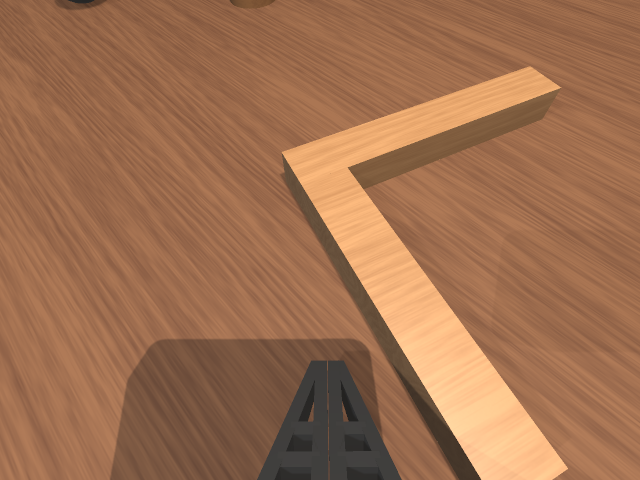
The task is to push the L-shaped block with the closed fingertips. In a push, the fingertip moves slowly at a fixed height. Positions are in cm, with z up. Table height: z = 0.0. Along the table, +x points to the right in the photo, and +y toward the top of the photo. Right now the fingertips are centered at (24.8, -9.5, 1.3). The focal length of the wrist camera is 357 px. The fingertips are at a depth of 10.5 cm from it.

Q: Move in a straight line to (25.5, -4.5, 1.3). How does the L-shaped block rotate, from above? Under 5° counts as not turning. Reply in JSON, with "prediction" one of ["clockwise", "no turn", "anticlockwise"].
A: {"prediction": "no turn"}

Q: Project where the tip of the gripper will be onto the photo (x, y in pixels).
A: (345, 226)
